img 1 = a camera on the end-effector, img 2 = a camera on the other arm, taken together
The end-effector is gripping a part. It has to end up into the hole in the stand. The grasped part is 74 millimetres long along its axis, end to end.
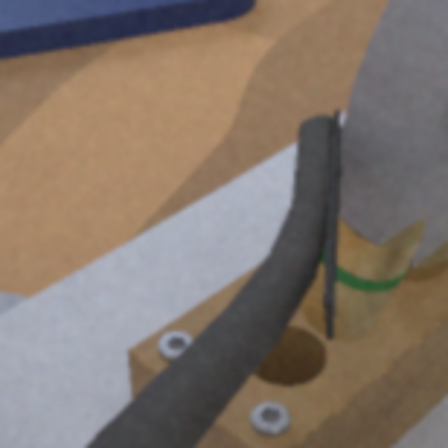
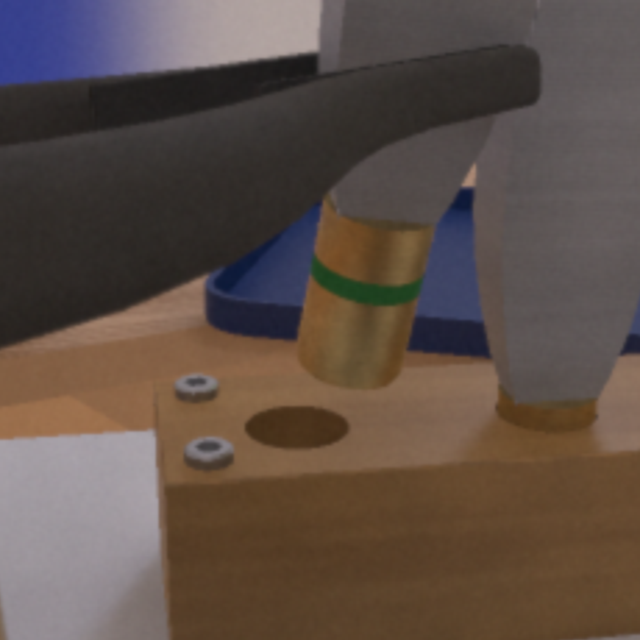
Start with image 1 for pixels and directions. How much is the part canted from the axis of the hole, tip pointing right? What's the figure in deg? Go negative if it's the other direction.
-13
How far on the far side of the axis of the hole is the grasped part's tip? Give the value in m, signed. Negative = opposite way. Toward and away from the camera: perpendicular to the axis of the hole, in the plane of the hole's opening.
0.0006
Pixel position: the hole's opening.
(285, 355)
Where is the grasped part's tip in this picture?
(339, 311)
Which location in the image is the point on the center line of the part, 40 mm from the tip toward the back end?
(428, 105)
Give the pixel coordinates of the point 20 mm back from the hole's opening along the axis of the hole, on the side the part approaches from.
(290, 264)
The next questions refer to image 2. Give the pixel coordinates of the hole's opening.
(297, 426)
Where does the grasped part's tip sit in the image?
(348, 362)
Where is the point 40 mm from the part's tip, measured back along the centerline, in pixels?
(418, 29)
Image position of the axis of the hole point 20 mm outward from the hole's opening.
(297, 273)
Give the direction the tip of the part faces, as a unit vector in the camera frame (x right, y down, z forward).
[-0.18, 0.85, 0.50]
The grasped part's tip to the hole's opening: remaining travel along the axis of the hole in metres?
0.0105 m
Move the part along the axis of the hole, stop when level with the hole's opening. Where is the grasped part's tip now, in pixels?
(346, 443)
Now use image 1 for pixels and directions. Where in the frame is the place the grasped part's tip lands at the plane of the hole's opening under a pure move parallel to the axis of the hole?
(335, 356)
